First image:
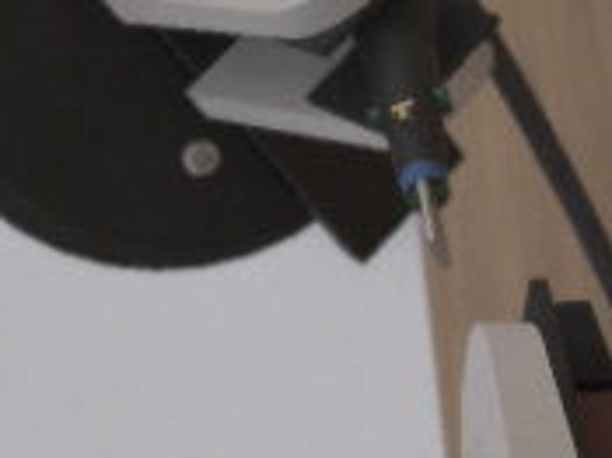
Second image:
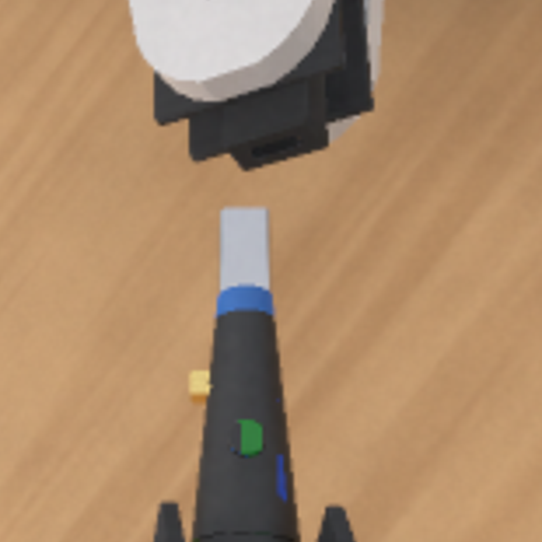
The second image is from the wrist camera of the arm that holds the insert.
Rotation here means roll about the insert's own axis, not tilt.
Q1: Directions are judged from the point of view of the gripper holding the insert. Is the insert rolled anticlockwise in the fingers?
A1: Yes
